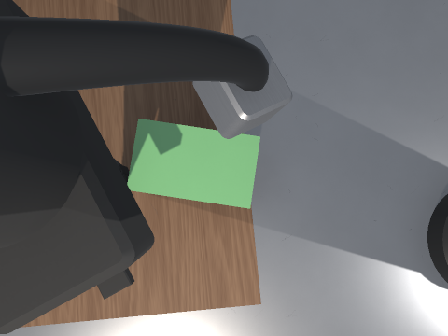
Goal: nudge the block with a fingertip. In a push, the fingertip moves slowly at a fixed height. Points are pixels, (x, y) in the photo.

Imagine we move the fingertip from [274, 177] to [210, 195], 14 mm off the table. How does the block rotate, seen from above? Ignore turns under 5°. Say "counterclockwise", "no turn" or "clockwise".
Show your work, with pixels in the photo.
In the photo, it goes mostly left.
The center of mass is at [196, 167].
The push's line passes below the center of mass.
Pushing left, below the center of mass, turns it clockwise.
Answer: clockwise
